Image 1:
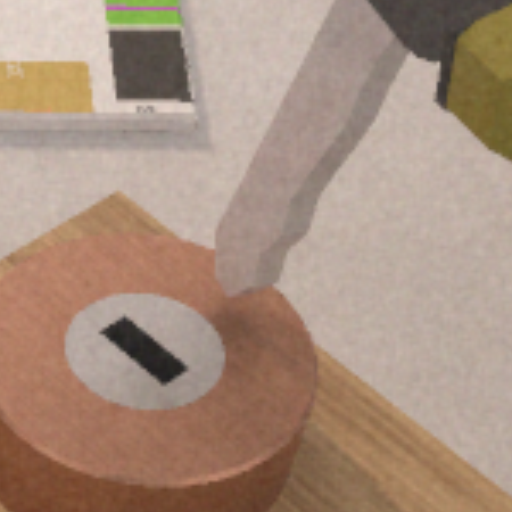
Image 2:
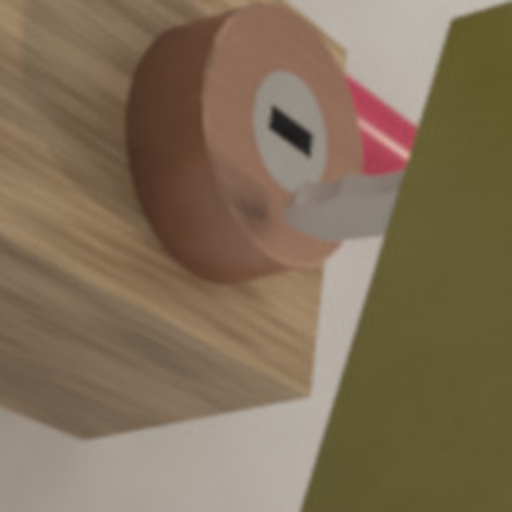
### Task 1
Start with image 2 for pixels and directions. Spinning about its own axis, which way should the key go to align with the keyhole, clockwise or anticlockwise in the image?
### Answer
It should go anticlockwise.
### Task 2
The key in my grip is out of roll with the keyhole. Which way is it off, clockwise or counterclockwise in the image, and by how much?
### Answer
Clockwise, by 17°.
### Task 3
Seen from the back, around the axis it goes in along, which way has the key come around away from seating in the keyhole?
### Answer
Clockwise
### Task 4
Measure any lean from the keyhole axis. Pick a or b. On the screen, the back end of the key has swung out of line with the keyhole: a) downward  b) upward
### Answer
a
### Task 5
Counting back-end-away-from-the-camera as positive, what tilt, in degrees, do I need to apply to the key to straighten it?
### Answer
10 degrees
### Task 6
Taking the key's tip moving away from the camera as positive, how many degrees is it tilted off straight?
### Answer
10°
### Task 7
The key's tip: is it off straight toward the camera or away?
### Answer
Away, by 10°.
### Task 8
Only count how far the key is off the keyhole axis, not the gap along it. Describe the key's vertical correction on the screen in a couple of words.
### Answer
Move it up
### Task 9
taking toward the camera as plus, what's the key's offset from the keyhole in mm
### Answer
+5.7 mm
